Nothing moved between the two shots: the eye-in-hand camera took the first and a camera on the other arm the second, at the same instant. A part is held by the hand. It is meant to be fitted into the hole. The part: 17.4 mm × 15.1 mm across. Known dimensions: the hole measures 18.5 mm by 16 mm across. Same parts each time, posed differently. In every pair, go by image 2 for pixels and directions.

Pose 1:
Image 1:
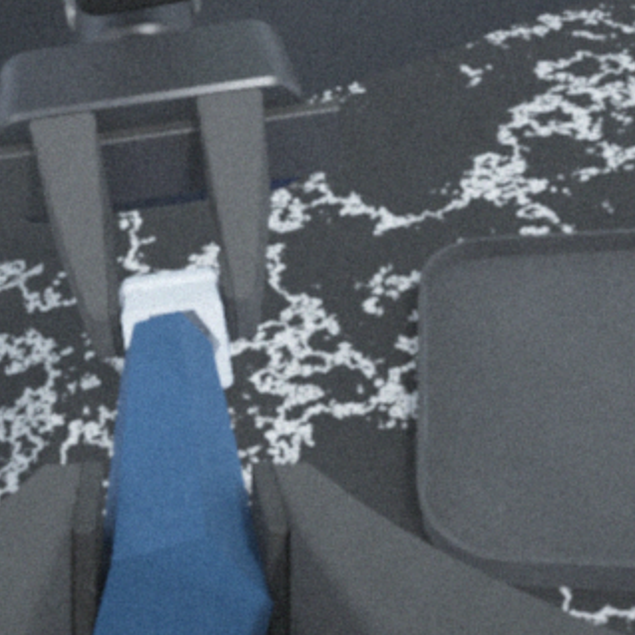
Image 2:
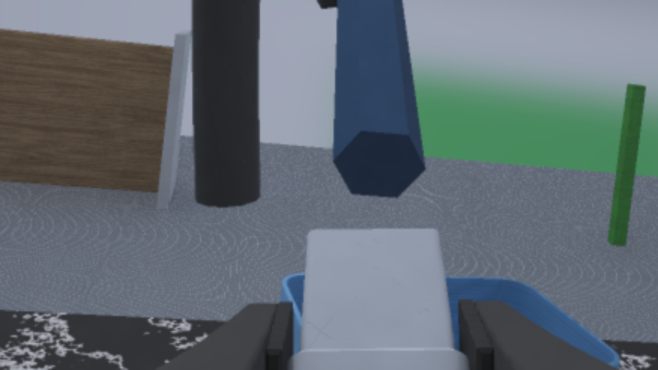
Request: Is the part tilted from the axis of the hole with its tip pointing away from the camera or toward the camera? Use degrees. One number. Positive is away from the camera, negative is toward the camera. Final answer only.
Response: 0

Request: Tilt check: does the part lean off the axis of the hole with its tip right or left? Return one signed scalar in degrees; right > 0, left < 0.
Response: 0

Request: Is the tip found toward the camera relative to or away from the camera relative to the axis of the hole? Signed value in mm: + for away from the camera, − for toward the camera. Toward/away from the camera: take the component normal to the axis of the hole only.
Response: -4.6

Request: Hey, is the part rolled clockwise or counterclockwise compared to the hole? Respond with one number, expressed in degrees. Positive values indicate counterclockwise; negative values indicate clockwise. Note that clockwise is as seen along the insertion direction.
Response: 7
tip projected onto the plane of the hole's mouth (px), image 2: [383, 249]
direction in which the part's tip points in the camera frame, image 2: [0.00, 0.49, -0.87]

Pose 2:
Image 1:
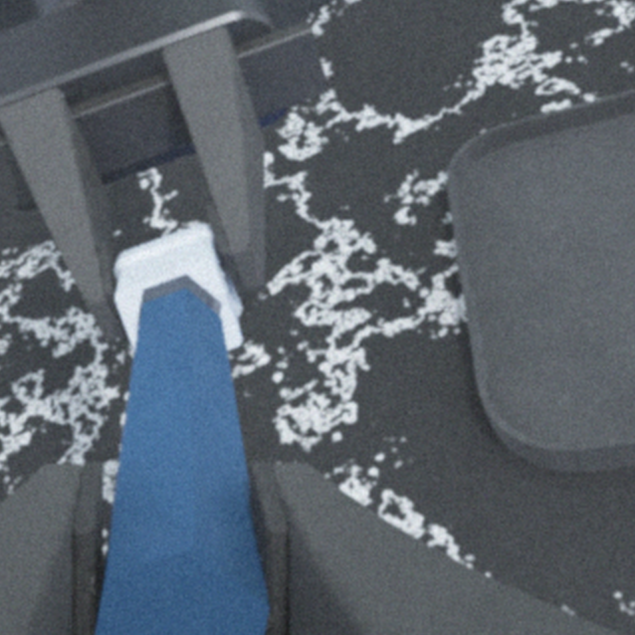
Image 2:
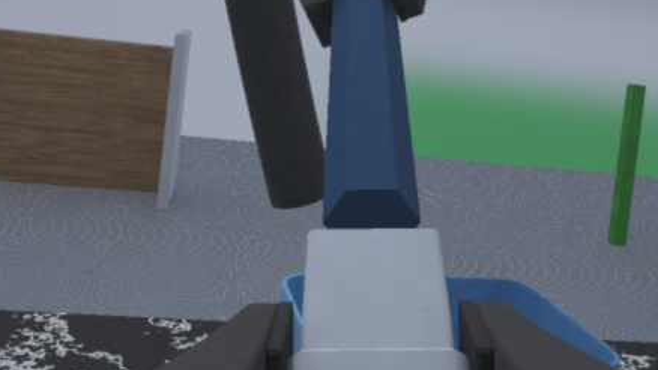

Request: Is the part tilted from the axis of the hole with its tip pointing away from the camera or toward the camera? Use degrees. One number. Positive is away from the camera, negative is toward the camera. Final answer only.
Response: 0

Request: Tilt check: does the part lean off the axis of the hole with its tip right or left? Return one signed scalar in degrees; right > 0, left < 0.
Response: 0

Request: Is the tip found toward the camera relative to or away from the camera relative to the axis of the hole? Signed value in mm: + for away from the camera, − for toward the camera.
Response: -0.3

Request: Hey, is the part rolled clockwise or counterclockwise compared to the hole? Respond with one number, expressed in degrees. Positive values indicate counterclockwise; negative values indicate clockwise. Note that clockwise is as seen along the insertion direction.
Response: 0
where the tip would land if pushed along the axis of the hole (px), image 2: [373, 269]
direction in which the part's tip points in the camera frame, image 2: [-0.01, 0.50, -0.87]

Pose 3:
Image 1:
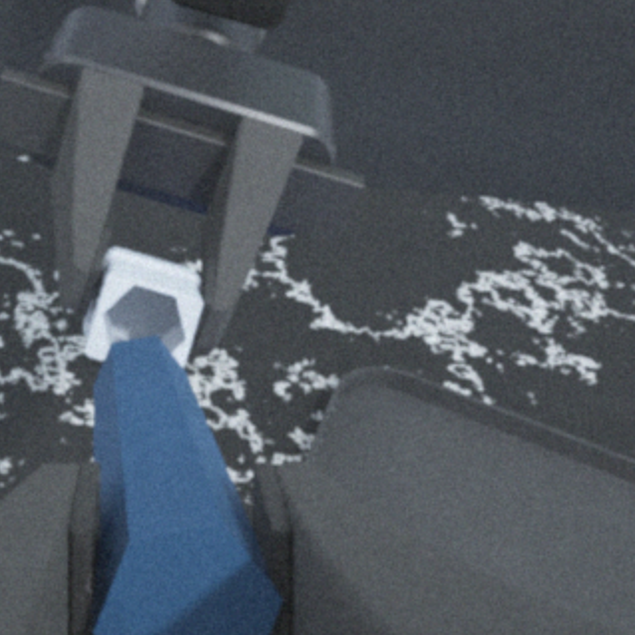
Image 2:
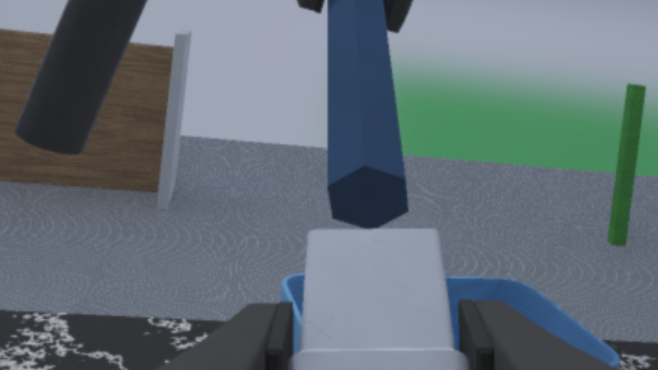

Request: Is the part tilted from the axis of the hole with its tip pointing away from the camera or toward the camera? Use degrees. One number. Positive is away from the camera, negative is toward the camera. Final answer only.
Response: 2

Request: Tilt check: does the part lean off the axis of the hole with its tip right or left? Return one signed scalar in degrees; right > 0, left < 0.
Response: 1

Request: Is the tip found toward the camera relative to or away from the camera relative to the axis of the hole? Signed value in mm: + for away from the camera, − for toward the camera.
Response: 5.2
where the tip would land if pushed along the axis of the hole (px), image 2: [371, 292]
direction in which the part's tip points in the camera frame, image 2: [0.02, 0.53, -0.85]
